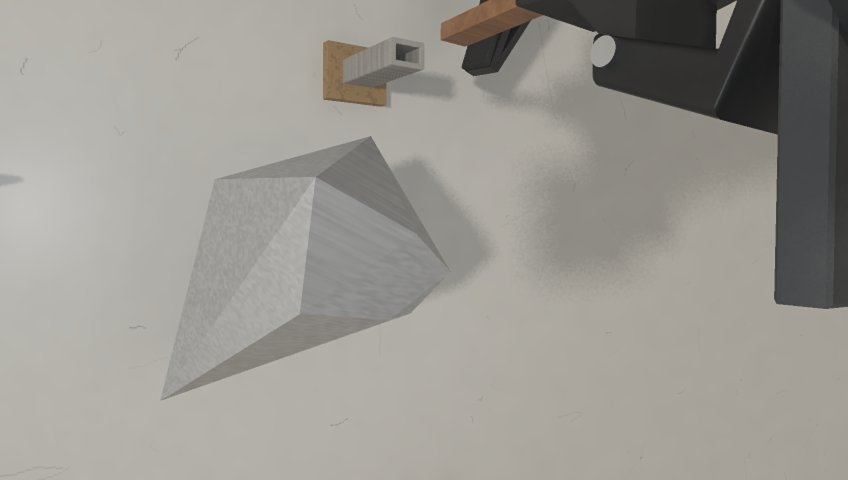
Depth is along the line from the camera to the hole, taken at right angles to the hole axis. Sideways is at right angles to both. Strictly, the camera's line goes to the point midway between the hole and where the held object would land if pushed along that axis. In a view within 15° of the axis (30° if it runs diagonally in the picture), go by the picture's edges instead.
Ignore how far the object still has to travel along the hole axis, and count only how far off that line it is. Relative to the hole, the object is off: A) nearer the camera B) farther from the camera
A
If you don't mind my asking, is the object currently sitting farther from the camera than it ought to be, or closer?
closer
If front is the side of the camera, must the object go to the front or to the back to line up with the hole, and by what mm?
To the back, 4.5 mm.
